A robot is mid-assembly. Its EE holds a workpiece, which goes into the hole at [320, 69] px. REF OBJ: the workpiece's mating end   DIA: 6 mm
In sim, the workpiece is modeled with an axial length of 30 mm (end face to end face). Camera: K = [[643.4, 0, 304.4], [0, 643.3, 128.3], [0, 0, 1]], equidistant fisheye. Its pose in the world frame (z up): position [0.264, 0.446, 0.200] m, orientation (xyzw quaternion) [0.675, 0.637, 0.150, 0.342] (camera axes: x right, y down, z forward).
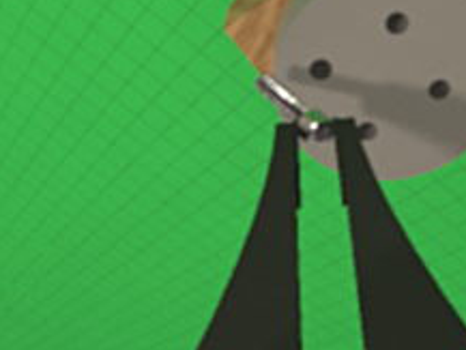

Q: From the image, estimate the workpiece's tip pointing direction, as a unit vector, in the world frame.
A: [-0.03, -0.73, -0.68]
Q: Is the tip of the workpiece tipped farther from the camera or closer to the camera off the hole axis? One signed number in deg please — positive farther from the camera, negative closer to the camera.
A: -5.5
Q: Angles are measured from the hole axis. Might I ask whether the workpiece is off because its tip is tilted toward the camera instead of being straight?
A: Yes
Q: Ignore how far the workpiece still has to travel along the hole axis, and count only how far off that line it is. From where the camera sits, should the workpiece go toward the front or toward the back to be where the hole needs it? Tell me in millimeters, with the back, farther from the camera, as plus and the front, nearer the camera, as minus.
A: +2 mm
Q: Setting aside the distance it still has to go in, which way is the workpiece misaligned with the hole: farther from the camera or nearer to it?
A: Nearer
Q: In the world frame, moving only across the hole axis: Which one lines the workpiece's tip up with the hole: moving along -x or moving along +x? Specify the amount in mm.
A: 5 mm +x
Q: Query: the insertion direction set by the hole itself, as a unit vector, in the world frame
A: [0.14, -0.28, -0.95]
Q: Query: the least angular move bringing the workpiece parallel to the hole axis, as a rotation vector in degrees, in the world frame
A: [31, -8, 7]
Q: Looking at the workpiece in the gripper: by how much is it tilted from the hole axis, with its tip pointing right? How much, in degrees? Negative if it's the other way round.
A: -31.8
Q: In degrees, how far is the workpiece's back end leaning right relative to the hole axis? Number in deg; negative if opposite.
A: 31.8
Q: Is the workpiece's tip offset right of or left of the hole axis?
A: left
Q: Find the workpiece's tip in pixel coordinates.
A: (263, 81)
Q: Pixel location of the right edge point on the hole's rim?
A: (332, 69)
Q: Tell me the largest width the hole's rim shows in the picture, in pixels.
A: 24
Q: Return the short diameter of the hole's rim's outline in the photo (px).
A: 21
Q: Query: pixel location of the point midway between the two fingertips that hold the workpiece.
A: (315, 129)
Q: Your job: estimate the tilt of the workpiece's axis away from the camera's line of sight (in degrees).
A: 42.5
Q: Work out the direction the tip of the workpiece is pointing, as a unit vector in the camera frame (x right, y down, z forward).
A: [-0.55, -0.50, 0.67]
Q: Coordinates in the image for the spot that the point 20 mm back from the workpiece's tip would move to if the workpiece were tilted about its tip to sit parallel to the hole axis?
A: (261, 116)
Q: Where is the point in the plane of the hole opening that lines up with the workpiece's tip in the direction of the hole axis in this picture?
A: (264, 64)
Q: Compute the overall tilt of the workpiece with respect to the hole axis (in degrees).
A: 32.2
